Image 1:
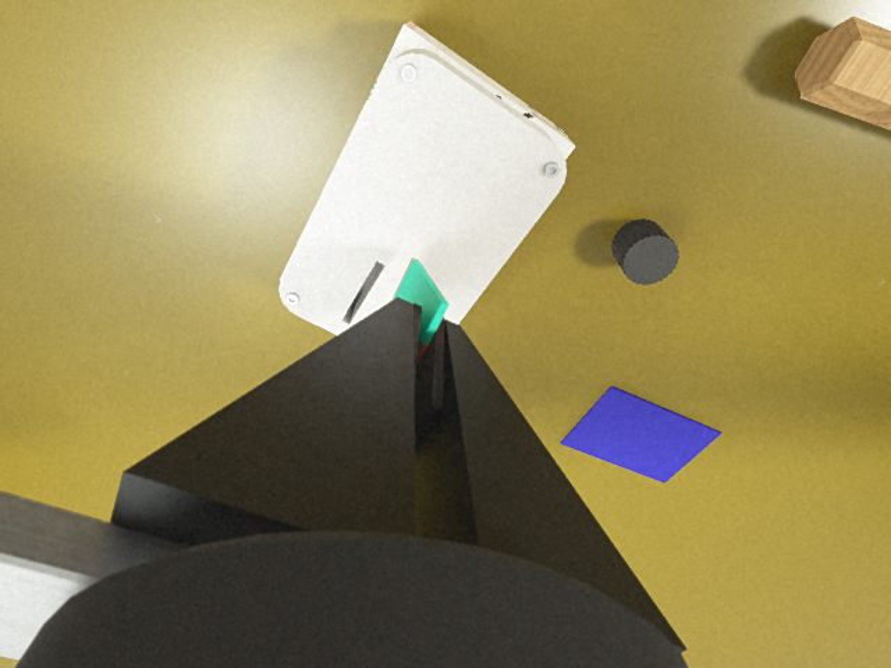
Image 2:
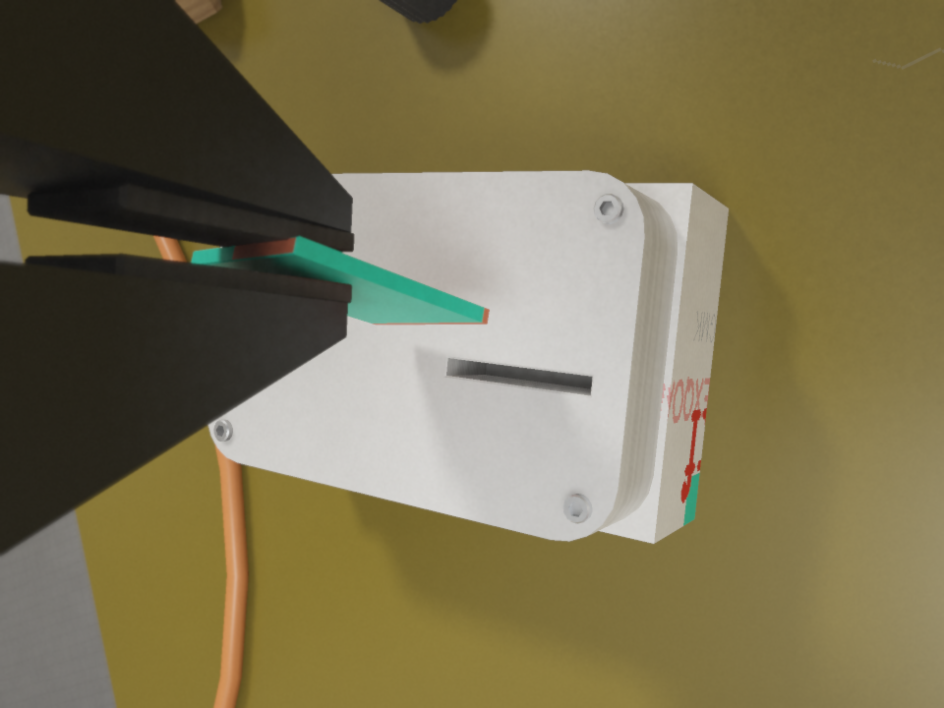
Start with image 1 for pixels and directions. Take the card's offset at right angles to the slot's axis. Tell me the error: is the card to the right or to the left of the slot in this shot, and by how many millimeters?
To the right, 9.9 millimeters
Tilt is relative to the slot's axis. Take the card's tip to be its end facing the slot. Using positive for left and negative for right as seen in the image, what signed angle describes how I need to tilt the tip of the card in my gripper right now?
-13.7°
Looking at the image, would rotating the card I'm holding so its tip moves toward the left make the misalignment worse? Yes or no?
Yes
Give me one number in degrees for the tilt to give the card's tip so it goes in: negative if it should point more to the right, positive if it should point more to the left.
-13.7°
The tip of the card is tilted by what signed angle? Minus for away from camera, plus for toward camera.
-10.9°
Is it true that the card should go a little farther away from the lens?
Yes
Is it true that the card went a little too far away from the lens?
No
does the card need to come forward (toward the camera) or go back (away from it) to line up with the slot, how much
back, 8.0 mm
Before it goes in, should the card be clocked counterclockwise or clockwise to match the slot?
clockwise
